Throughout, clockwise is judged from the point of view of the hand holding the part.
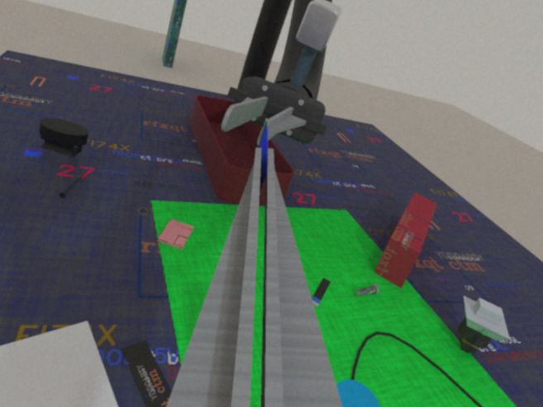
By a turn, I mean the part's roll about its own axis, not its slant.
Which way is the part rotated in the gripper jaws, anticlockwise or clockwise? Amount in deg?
Clockwise, 13°
